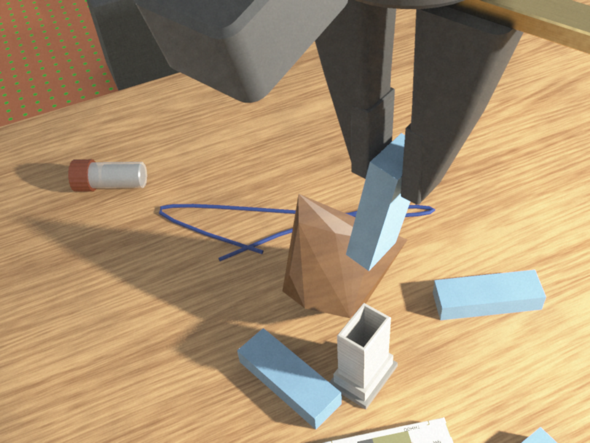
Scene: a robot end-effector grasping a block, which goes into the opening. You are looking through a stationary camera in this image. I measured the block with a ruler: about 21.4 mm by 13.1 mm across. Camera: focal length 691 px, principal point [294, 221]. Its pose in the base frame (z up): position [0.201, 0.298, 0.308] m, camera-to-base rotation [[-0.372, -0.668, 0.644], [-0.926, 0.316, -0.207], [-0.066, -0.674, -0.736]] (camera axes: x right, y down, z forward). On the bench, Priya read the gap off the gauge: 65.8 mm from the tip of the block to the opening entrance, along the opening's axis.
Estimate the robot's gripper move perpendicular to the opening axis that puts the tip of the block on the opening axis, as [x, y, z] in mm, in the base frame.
[2.7, 1.5, 0.0]

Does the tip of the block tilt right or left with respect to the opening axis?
Left

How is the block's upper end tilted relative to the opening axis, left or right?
Right

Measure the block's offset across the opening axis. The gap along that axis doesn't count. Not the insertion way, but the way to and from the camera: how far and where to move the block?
1.7 mm farther from the camera

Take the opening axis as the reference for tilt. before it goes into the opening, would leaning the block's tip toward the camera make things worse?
no

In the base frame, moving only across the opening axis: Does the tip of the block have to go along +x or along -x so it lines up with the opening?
+x

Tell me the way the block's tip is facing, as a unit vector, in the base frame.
[0.15, 0.10, -0.98]

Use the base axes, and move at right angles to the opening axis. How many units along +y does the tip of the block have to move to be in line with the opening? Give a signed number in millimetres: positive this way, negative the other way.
1.5

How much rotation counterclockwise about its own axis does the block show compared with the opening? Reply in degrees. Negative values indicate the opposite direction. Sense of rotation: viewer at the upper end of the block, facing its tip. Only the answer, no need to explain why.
-3

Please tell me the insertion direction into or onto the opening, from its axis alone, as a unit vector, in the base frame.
[0.00, 0.00, -1.00]
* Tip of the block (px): [370, 248]
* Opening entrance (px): [364, 326]
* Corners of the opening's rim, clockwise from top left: [364, 305], [386, 317], [363, 347], [341, 334]
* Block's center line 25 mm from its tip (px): [381, 215]
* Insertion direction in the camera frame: [0.07, 0.67, 0.74]
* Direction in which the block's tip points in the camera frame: [-0.09, 0.59, 0.80]
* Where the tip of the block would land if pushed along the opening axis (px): [368, 329]
